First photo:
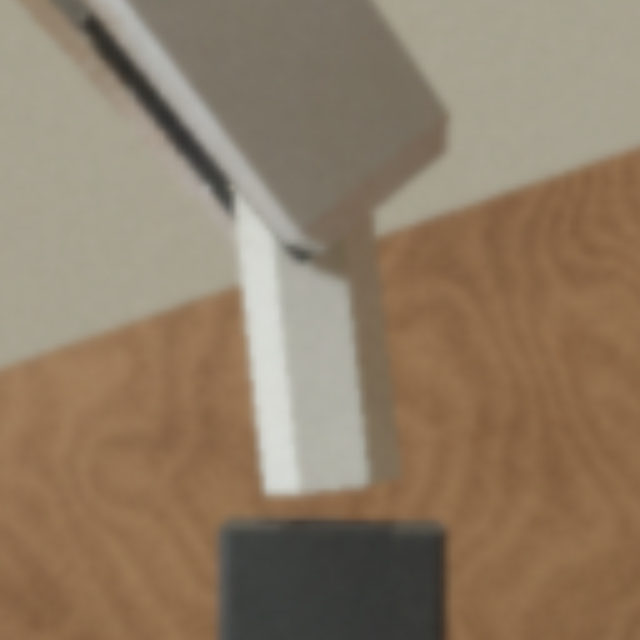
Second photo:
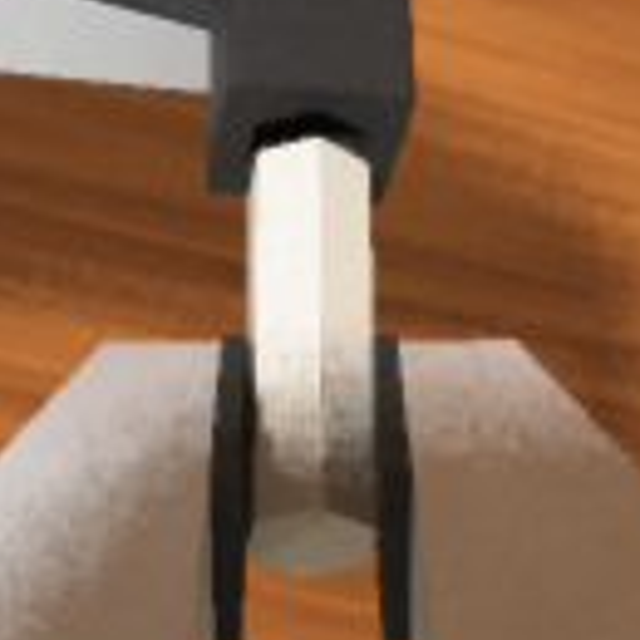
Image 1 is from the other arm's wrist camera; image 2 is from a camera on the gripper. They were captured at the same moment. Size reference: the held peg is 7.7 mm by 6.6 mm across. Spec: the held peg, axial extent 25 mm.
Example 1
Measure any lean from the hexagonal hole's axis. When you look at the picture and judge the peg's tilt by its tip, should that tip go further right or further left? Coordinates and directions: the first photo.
The tip should go further left.
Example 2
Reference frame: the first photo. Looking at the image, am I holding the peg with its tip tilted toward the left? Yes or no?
No
